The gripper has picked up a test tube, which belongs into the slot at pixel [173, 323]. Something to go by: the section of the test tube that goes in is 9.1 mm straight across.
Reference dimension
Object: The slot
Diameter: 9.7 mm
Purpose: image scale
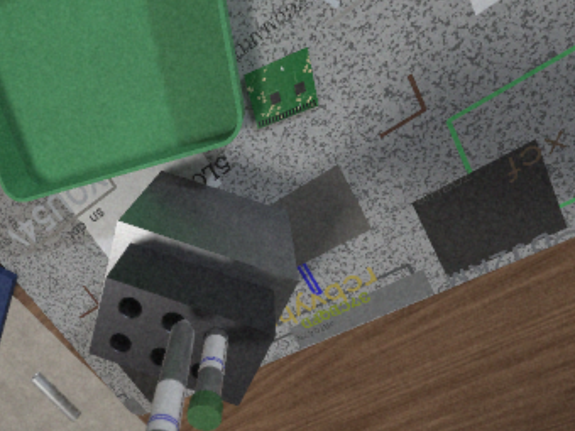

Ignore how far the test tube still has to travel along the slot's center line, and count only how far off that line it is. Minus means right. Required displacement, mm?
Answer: 4.4 mm

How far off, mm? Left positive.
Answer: -4.4 mm

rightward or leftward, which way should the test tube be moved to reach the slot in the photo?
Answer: leftward

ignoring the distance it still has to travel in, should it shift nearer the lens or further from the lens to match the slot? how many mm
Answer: further from the lens, 7.0 mm

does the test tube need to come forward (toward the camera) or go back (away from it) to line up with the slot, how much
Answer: back, 7.0 mm

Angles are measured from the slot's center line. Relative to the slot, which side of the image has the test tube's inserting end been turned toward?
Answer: Left

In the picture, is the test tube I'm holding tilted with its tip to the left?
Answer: Yes
